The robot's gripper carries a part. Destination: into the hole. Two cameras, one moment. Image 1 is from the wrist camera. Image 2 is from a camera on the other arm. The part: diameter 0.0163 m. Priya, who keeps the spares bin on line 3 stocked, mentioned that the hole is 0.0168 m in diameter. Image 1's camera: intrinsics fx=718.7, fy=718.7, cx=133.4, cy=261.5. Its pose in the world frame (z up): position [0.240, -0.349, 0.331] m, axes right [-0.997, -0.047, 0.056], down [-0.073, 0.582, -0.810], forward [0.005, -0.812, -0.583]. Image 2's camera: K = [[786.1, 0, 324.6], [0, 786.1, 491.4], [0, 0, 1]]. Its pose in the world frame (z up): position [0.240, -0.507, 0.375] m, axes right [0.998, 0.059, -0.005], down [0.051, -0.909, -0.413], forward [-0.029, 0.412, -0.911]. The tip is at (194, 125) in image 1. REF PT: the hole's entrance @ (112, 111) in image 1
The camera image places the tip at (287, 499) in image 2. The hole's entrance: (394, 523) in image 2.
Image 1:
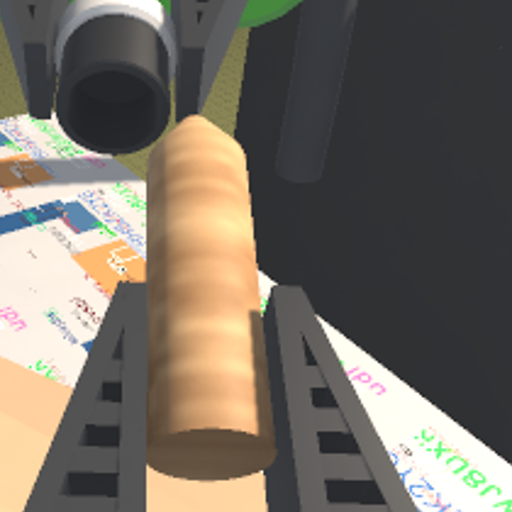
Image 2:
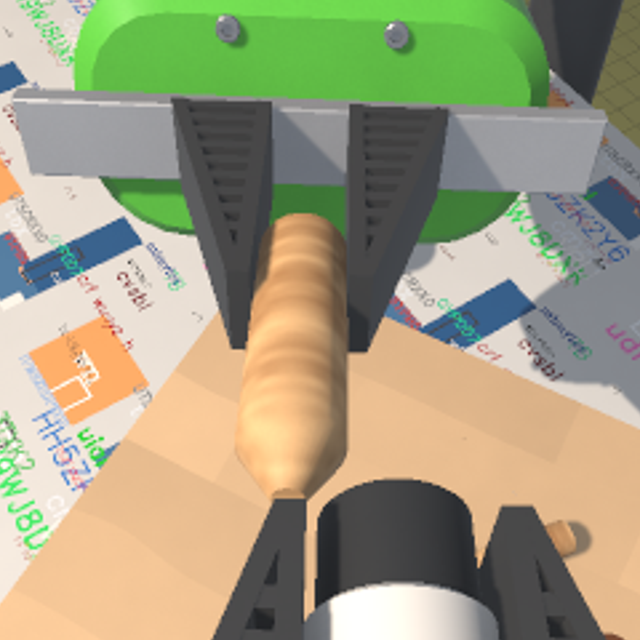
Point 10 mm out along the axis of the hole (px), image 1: (110, 147)
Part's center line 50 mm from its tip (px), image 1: (206, 383)
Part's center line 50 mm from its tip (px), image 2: (301, 285)
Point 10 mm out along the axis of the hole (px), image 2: (391, 464)
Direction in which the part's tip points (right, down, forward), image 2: [-0.02, 0.75, -0.66]
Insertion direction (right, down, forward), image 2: [-0.02, 0.80, -0.60]
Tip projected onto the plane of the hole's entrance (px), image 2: (286, 520)
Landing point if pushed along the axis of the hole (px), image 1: (193, 114)
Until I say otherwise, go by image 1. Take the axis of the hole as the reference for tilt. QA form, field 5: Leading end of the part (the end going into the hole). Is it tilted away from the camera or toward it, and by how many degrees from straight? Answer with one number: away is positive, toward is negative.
-4.4°
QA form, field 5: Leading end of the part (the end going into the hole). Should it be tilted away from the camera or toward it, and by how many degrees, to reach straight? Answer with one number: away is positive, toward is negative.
4.4°
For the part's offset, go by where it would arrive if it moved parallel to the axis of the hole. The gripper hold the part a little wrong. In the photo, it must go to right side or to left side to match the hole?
Left side
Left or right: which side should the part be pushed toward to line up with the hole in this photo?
left
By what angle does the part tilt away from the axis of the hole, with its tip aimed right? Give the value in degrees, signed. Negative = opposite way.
0.4
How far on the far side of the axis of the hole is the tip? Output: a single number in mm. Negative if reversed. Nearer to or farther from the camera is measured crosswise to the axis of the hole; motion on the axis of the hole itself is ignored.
0.7
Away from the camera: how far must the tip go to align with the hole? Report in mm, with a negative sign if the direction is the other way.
-0.7
